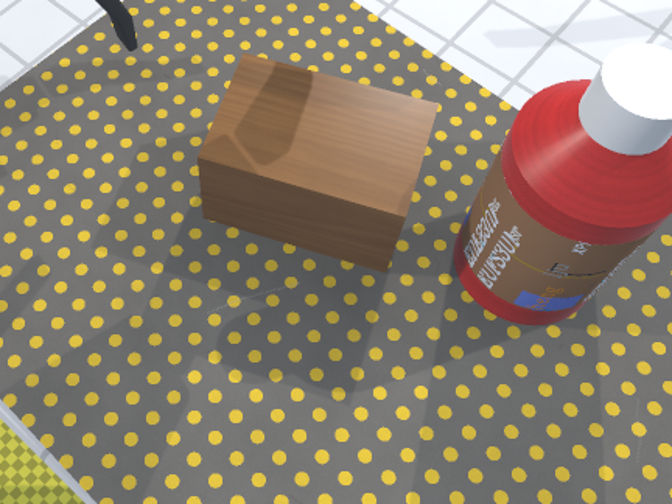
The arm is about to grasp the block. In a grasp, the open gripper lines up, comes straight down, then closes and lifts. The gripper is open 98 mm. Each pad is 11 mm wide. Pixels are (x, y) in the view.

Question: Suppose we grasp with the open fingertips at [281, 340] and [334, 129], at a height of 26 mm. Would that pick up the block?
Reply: No.
